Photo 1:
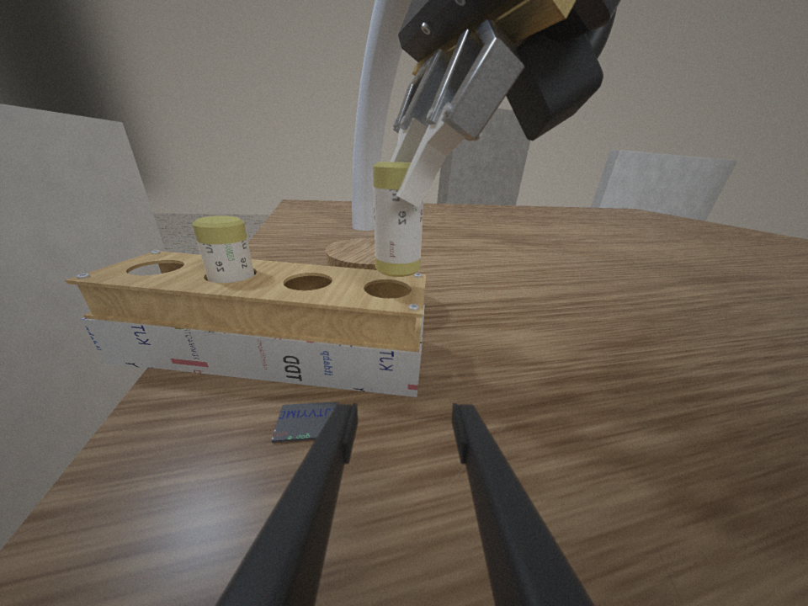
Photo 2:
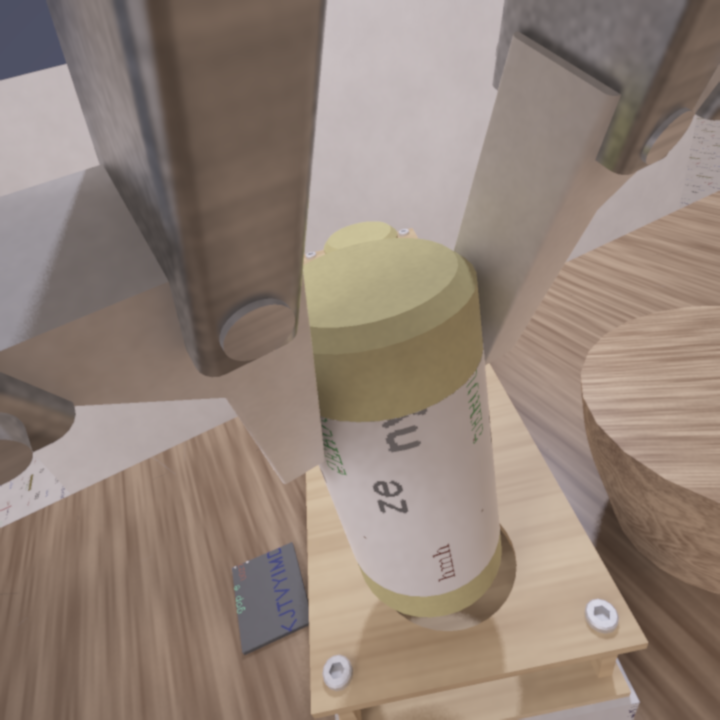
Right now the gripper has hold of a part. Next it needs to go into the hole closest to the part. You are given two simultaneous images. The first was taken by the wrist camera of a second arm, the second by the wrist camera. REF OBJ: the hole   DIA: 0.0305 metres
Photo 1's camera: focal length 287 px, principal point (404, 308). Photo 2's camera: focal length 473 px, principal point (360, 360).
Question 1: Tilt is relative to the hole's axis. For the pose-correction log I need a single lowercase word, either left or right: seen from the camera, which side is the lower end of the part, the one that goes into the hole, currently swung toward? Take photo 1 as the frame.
right

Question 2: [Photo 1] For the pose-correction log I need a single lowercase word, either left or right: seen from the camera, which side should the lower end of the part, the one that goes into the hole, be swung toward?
left

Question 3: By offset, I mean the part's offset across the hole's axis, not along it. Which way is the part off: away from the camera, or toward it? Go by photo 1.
toward

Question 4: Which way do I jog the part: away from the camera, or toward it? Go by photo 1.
away

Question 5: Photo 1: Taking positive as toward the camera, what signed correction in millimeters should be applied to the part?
-3.6 mm

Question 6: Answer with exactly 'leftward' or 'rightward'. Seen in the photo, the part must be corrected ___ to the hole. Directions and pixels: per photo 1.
leftward
